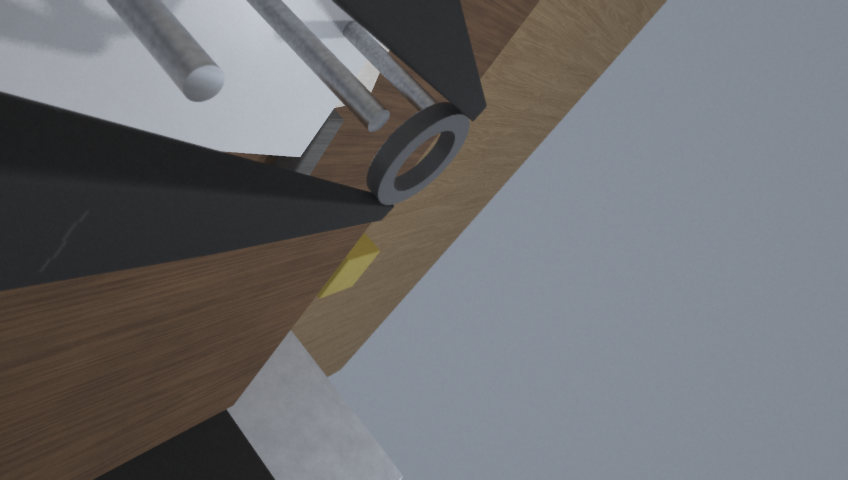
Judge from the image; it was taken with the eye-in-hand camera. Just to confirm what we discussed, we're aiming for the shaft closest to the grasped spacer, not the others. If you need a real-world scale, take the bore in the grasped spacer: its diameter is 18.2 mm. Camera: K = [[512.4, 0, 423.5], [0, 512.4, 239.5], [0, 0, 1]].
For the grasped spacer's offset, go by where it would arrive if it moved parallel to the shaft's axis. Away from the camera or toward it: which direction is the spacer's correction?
Toward the camera.
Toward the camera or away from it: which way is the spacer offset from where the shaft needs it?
Away
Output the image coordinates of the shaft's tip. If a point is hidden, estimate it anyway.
(378, 121)
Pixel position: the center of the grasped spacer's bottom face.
(412, 148)
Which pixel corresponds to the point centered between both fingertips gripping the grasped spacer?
(428, 160)
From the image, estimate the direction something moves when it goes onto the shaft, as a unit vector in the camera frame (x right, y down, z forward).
[-0.65, -0.72, 0.25]
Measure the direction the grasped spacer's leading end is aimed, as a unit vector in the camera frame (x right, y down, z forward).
[-0.65, -0.72, 0.25]
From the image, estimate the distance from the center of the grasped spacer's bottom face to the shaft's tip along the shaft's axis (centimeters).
0.83
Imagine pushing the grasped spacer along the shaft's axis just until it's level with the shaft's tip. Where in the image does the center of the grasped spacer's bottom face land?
(389, 124)
